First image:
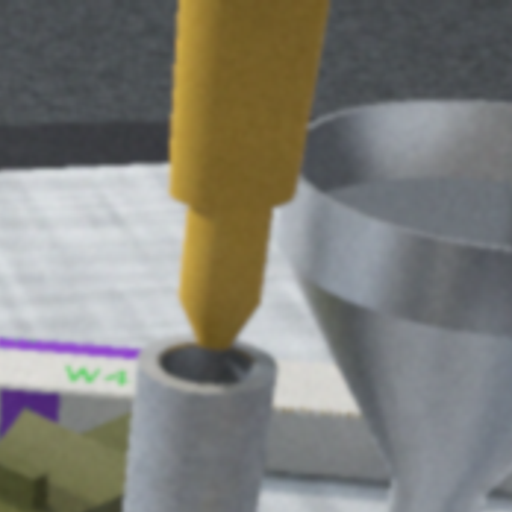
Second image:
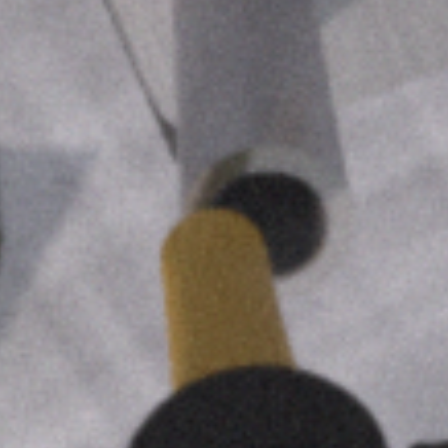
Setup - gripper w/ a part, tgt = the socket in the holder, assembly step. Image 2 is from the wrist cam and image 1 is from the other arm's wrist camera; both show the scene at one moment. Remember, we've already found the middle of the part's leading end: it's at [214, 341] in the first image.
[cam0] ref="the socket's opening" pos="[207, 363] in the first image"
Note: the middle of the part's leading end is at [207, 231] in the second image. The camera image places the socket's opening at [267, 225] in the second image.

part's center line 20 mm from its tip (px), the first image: [235, 160]
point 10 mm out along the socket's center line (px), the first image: [218, 272]
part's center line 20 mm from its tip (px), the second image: [228, 342]
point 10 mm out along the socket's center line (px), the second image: [273, 279]
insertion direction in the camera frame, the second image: [-0.01, -0.46, 0.89]
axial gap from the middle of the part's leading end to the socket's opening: 0 mm
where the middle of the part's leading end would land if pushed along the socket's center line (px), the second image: [207, 230]
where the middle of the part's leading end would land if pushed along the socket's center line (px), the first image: [214, 344]
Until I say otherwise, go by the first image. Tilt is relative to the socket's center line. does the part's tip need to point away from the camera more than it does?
no
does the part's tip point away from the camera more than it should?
yes
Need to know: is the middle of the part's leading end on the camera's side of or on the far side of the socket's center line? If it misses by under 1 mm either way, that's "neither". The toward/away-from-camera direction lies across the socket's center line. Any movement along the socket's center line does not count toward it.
far side
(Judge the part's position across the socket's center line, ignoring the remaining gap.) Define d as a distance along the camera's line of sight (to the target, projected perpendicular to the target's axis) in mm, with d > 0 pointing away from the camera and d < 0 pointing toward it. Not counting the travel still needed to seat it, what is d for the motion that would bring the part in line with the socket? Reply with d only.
-5
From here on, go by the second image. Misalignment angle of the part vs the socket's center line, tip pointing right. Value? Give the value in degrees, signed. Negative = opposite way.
-3.4
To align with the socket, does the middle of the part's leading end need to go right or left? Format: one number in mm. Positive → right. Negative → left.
5
